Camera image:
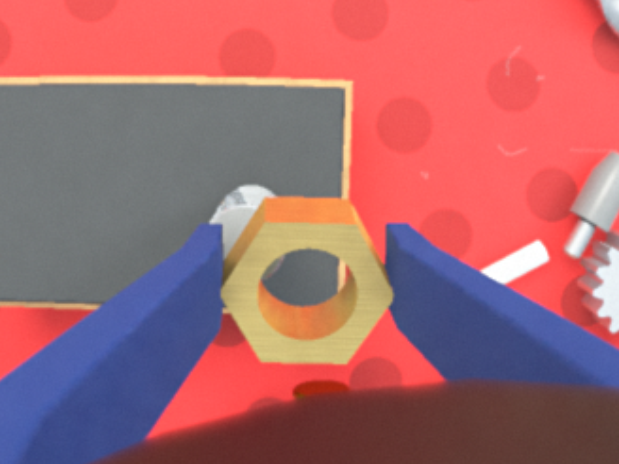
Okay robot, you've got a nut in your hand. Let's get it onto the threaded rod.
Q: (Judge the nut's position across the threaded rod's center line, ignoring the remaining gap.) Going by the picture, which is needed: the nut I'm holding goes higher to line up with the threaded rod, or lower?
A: higher
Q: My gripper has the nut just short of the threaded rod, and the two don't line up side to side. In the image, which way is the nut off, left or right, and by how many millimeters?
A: Right, 10.9 mm
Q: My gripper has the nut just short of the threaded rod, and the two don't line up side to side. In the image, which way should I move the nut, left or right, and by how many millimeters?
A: Left, 10.9 mm
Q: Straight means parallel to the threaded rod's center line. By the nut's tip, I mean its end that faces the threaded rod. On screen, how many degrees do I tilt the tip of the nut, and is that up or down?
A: 12°, down
